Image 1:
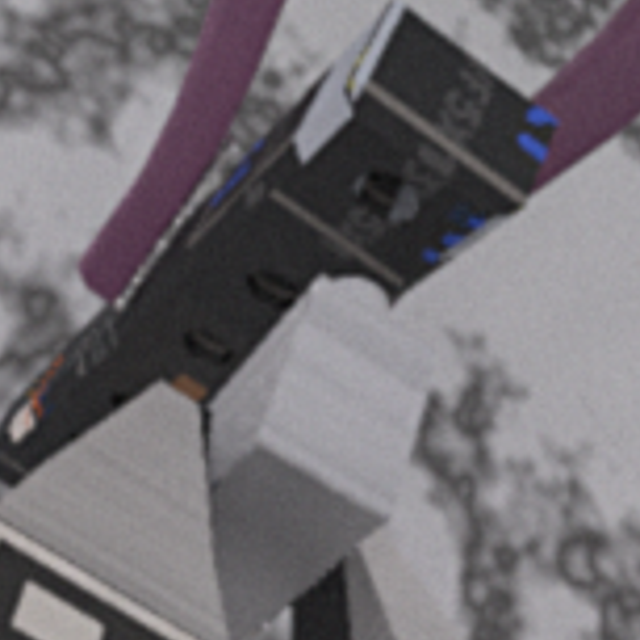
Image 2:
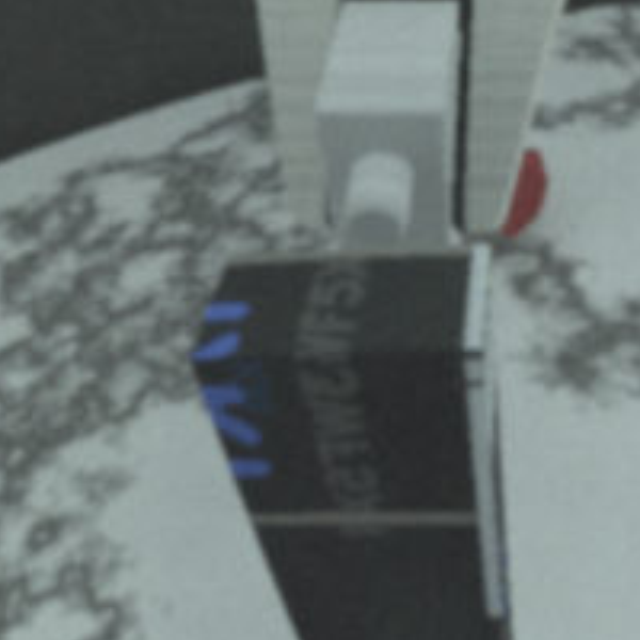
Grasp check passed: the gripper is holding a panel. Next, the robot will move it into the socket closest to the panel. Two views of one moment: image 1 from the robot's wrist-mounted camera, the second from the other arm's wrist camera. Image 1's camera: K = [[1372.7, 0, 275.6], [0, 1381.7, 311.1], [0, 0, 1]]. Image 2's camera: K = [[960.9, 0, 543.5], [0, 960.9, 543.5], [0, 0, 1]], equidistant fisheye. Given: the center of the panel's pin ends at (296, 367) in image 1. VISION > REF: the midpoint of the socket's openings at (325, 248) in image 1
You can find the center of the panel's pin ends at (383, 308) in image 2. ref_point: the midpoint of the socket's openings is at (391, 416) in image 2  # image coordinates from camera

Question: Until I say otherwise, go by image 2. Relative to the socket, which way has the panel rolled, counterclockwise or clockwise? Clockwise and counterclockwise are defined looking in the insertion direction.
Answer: counterclockwise
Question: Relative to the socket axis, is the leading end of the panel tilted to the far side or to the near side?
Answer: far side
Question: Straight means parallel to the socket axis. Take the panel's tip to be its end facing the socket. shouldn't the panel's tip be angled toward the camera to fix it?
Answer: yes
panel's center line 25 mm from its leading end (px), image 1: (229, 538)
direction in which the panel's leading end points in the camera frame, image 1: [0.28, -0.65, 0.71]
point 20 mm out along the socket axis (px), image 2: (410, 298)
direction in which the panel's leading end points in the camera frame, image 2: [-0.01, 0.91, -0.42]
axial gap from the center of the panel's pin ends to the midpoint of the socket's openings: 1.7 cm
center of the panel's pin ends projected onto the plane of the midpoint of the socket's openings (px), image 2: (364, 410)
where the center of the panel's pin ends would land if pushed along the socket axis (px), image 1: (348, 257)
